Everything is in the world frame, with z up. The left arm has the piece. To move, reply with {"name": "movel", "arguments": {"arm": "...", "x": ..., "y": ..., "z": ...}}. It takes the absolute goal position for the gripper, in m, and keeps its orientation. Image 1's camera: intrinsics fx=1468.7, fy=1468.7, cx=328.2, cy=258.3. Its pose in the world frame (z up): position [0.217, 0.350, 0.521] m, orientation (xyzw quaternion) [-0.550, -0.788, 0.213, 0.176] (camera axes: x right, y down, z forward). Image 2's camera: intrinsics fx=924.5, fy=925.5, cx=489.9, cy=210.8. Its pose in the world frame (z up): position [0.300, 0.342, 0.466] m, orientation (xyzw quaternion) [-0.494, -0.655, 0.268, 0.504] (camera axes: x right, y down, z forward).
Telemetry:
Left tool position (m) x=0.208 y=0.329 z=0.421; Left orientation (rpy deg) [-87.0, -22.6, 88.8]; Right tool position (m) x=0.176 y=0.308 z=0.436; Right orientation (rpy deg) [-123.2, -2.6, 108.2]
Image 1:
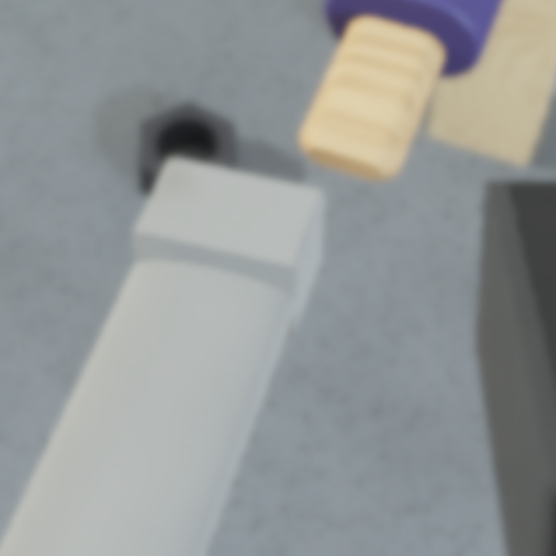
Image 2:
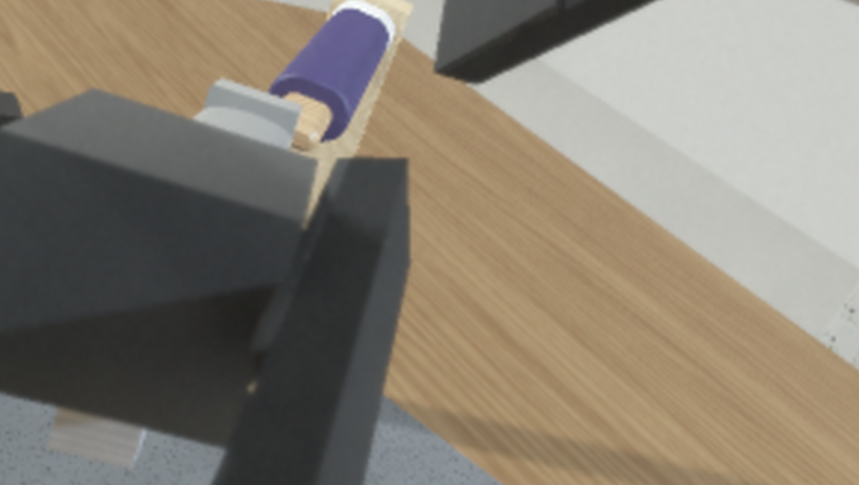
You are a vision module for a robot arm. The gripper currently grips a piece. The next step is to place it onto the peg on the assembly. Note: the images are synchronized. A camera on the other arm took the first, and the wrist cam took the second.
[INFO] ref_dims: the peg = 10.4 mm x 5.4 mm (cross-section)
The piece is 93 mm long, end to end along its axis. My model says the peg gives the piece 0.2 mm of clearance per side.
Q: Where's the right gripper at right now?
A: x=0.176 y=0.308 z=0.436
